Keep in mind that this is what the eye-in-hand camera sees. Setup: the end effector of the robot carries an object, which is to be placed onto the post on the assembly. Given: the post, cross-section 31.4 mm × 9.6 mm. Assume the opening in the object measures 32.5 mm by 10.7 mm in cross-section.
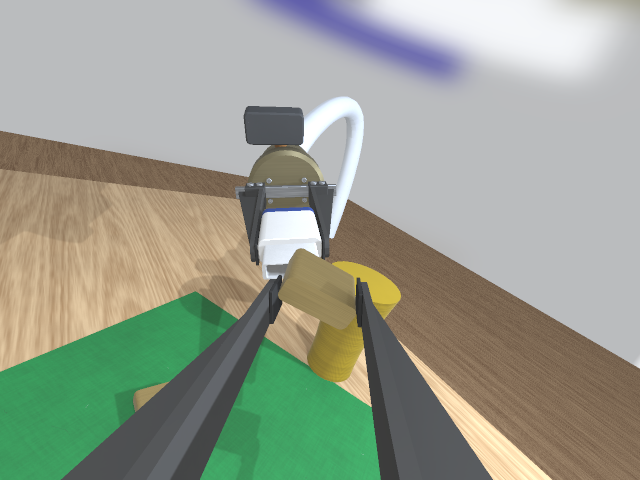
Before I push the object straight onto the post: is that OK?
Not yet. Tilt the object's tail end 10° right and 2° away from the camera, pivoting on its leading end. Turn it 31° counterclockwise, as seen from its tail end. Move the object 15.9 mm left. Then guide it straight on.
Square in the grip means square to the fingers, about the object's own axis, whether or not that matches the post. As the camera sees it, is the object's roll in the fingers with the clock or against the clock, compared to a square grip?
with the clock
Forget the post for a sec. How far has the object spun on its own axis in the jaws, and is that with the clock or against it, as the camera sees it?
31 degrees with the clock
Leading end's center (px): (321, 271)
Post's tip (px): (291, 270)
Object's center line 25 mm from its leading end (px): (318, 300)
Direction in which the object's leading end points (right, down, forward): [0.03, -0.40, 0.92]
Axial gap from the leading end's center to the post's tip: 6.0 mm
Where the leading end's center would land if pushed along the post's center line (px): (320, 265)
